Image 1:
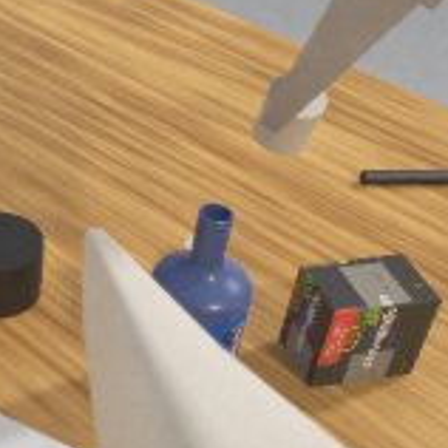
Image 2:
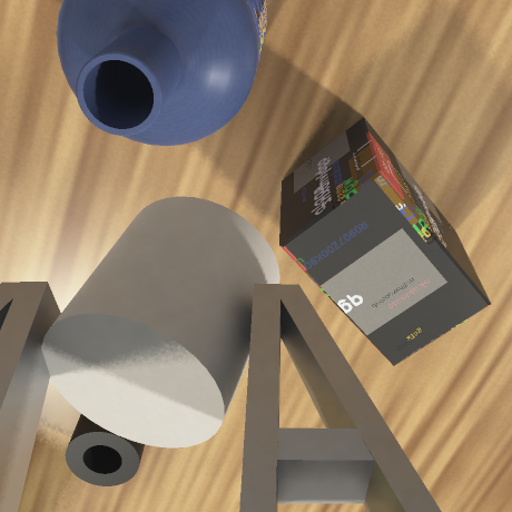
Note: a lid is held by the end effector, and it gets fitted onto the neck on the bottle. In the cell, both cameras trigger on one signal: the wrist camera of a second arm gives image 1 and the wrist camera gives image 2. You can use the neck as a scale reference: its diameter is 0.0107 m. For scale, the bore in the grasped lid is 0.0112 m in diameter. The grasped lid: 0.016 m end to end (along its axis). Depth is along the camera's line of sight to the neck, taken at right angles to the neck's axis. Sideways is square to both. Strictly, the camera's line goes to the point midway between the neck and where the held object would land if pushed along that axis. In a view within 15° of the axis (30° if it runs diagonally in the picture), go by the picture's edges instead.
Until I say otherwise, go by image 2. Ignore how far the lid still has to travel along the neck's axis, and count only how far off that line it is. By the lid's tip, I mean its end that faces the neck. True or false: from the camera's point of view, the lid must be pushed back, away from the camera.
False
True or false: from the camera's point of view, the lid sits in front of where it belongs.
False
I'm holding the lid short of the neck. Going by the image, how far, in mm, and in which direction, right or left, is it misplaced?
16.4 mm, right
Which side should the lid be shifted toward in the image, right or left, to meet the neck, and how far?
Left, 16.4 mm
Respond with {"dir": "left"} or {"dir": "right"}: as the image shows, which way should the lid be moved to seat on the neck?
{"dir": "left"}
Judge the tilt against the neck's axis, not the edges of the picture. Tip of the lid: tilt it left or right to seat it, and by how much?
Left by 8°
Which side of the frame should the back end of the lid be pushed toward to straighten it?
Right
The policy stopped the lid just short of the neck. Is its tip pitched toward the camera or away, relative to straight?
Its tip is pitched toward the camera.
